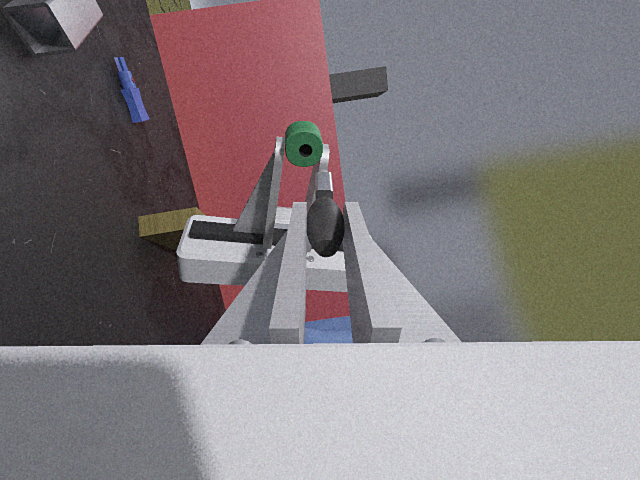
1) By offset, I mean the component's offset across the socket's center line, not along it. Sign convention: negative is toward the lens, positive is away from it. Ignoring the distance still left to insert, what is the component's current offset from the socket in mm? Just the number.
6.3
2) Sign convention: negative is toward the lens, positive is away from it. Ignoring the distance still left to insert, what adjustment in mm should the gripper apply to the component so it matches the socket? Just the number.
-6.3
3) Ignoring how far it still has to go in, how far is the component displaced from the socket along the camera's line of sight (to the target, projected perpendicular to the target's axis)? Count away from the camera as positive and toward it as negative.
+6.3 mm
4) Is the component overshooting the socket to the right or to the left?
right
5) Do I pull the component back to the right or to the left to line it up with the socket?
left
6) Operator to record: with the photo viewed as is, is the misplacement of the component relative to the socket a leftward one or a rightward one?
Rightward
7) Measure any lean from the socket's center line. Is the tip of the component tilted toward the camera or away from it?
away
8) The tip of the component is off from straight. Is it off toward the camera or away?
away
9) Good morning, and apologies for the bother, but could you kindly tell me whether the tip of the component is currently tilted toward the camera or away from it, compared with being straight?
Away
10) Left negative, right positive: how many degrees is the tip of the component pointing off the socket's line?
4°
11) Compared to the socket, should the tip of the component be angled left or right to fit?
Left.
